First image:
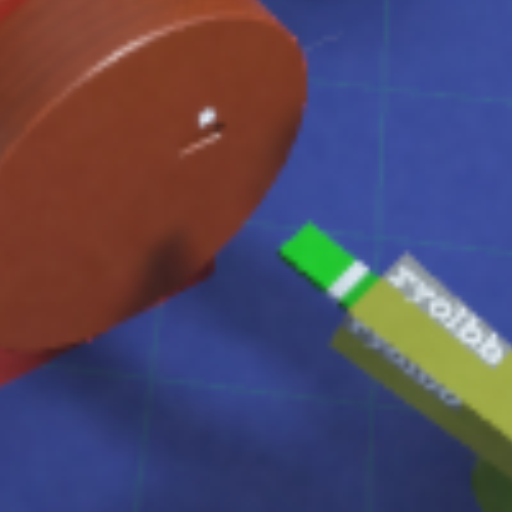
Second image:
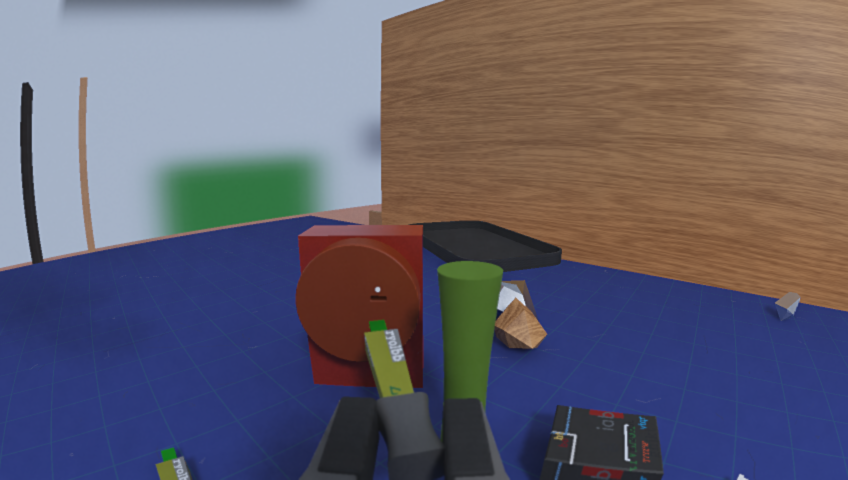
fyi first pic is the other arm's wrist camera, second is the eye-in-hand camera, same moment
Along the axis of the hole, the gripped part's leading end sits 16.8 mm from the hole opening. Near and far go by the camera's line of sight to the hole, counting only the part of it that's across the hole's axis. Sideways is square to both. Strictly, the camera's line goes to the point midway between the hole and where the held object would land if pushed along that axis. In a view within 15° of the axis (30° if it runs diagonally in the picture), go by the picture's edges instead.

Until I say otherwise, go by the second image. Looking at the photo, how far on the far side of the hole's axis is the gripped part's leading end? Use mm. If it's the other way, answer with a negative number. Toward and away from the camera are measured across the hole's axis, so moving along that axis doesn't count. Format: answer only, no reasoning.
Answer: +2.4

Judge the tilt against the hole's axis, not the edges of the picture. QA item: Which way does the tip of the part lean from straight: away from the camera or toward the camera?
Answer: The tip leans 5° toward the camera.

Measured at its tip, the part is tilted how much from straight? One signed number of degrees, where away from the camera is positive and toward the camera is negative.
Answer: -5°

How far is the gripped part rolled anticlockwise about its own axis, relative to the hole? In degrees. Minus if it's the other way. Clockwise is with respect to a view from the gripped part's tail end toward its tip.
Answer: 0

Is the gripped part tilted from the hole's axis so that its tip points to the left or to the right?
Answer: left

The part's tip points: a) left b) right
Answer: a
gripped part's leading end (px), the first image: (292, 238)
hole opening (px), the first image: (202, 139)
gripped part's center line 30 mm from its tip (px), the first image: (492, 400)
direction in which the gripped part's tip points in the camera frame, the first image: [-0.72, -0.63, 0.29]
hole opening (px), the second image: (378, 298)
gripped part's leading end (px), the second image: (376, 321)
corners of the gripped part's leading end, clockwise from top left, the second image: (368, 321), (384, 319), (384, 322), (368, 324)
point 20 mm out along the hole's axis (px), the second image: (371, 318)
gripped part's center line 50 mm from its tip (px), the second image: (404, 422)
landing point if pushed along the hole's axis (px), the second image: (381, 305)
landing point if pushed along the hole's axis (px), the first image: (208, 150)

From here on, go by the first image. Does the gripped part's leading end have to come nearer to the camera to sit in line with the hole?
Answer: yes

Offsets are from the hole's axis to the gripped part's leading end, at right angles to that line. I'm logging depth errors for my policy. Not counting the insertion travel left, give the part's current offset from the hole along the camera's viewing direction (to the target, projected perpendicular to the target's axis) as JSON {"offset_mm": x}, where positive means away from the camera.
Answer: {"offset_mm": 3.2}
